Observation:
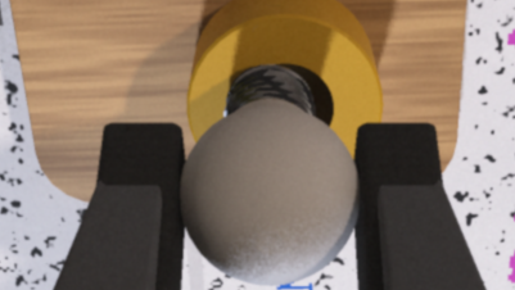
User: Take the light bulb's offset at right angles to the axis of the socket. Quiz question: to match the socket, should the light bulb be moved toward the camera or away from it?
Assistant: Away from it
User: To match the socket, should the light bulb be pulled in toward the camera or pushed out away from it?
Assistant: Pushed out
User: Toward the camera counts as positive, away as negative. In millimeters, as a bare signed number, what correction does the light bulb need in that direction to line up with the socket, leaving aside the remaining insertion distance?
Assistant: -1.3
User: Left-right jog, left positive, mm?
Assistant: -2.0 mm
